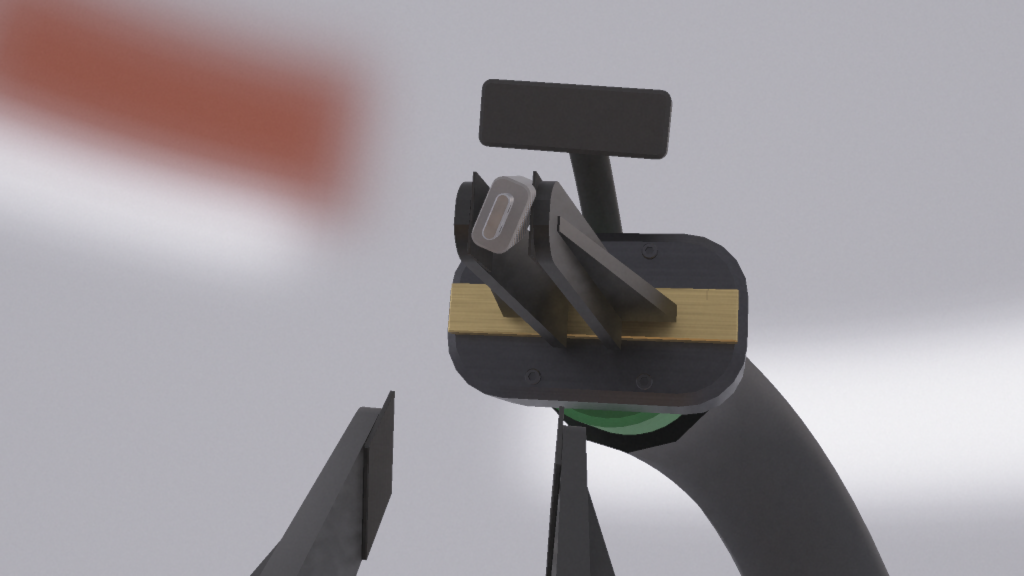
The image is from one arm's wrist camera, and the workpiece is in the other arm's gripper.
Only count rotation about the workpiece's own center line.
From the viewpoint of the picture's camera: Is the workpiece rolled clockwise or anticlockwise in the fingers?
clockwise
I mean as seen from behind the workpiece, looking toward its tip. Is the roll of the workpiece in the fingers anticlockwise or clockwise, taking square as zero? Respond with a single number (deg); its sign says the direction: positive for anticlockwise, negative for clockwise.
+23
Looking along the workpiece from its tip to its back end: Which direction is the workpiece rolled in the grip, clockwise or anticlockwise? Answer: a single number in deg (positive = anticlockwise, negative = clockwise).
-23
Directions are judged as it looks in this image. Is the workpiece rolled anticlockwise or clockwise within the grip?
clockwise
